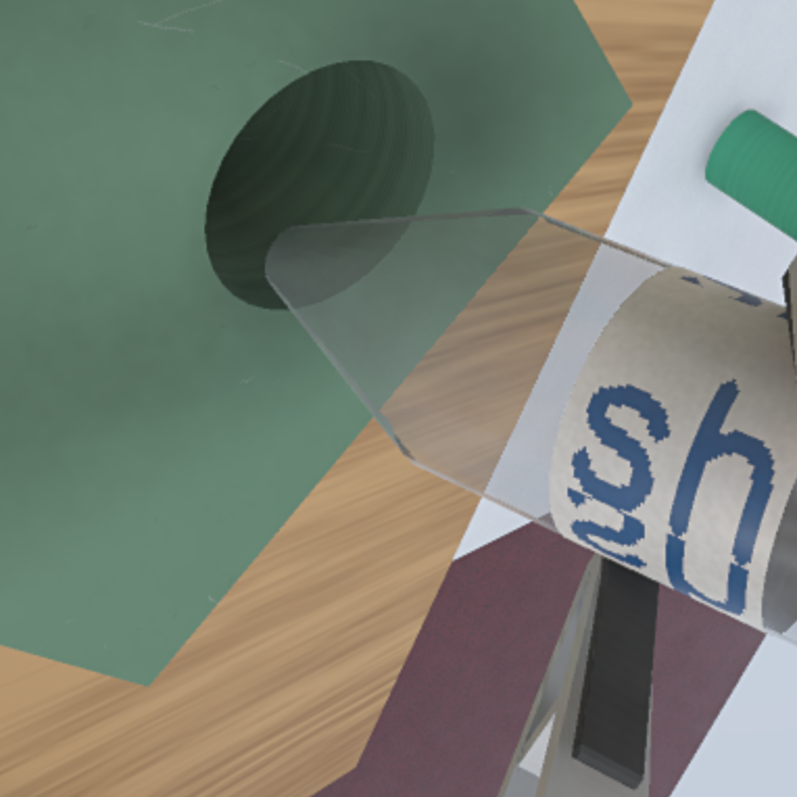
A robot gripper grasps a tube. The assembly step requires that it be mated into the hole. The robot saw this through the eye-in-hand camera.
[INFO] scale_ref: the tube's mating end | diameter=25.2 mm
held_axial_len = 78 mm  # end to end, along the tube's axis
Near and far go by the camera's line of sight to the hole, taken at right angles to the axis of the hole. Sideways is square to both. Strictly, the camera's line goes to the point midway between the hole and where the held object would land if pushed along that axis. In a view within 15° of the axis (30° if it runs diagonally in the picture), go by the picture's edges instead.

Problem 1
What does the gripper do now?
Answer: Tilt the tube's rear end 12° toward the bottom of the picture and 4° toward the viewer, pivoting on its tip. Move the tube 0.0075 m toward the top of the picture and 0.0028 m away from the viewer. Then guide it straight in.
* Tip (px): (288,257)
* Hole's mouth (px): (327,189)
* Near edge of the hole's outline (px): (245,123)
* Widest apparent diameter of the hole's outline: 278 px
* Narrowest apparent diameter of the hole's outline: 191 px
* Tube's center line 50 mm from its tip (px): (748,454)
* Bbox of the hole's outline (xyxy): [205, 60, 434, 309]
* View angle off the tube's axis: 53°
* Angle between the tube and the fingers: 64°
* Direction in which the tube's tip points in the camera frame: [-0.87, -0.35, 0.35]
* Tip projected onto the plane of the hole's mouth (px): (263,237)
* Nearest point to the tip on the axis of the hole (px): (353,207)
